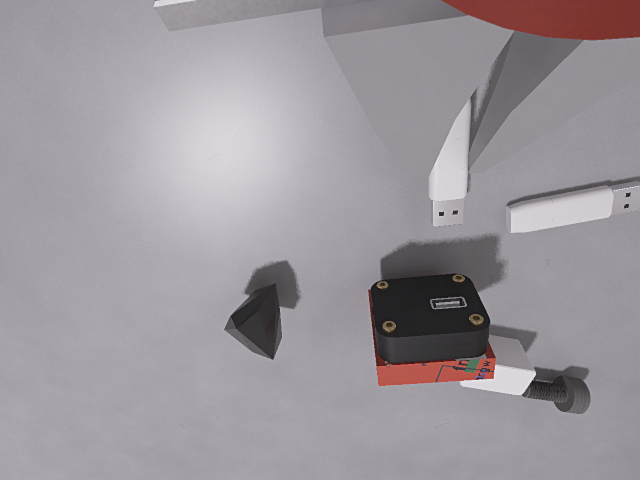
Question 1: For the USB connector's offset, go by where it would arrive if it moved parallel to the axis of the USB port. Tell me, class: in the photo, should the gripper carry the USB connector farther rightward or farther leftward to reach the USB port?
It should carry it farther rightward.
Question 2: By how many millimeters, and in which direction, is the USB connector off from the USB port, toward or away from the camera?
14 mm away from the camera
